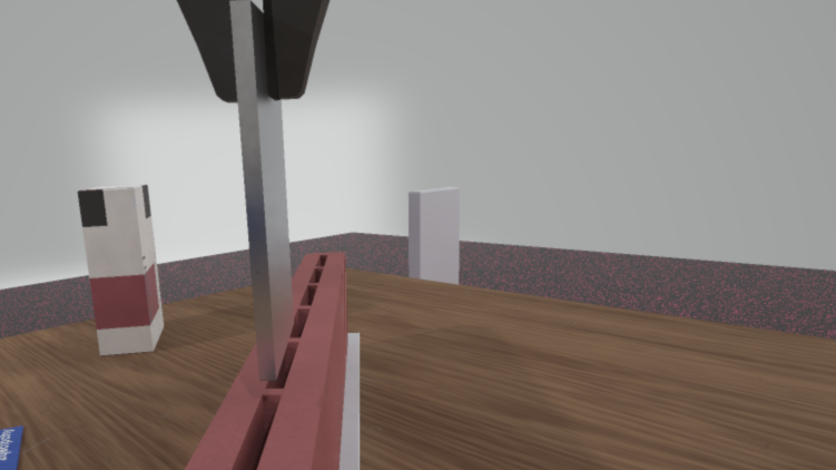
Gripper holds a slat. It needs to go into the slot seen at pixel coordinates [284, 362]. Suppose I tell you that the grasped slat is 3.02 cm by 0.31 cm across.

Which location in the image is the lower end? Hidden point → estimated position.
[278, 349]
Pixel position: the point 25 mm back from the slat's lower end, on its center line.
[270, 227]
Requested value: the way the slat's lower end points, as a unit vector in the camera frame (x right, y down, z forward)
[0.05, 0.95, 0.31]
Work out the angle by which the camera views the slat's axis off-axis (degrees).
68.2
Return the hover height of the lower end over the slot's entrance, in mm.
7
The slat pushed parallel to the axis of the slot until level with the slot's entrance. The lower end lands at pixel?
[280, 383]
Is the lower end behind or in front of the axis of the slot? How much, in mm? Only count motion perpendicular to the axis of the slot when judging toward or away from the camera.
13 mm in front
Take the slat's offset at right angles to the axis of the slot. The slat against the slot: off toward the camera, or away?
toward the camera
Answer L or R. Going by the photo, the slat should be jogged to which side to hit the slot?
R
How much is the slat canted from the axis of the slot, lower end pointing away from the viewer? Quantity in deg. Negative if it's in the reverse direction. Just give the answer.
3.9
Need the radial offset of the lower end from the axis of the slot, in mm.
13
